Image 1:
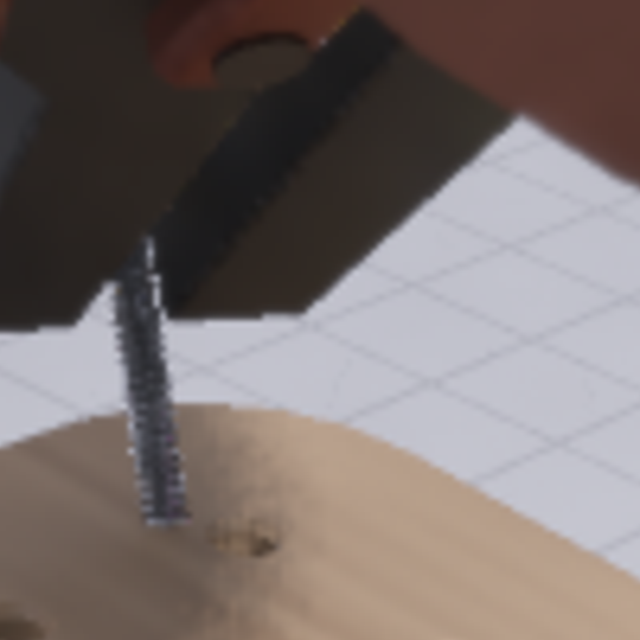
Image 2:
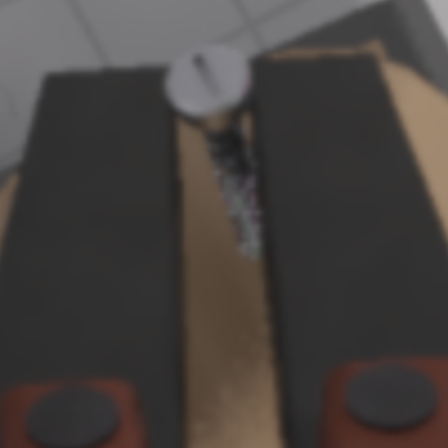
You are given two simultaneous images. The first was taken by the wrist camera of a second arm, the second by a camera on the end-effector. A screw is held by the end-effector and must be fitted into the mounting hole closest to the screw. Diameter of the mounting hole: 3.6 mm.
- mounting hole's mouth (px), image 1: (245, 536)
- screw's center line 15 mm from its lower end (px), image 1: (128, 259)
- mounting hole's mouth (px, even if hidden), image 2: (314, 258)
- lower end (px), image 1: (167, 523)
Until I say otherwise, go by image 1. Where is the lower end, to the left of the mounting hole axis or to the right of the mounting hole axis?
left
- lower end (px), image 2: (257, 242)
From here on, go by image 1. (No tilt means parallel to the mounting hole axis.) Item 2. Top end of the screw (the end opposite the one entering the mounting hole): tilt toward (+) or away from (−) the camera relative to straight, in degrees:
-16°
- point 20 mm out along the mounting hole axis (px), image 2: (318, 215)
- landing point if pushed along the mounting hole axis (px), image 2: (257, 243)
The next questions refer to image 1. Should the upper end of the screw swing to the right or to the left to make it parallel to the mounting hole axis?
right
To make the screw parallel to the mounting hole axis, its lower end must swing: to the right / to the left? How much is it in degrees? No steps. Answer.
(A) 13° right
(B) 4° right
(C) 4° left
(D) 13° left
D
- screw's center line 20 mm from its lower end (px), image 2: (217, 109)
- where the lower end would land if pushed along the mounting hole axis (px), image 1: (166, 532)
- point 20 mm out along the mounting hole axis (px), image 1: (275, 205)
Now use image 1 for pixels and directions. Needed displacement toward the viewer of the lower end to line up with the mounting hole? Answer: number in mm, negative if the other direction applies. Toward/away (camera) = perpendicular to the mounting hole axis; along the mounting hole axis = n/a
-0.5
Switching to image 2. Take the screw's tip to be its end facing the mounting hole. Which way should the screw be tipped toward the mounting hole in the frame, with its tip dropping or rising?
rising
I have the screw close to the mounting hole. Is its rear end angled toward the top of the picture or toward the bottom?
Top
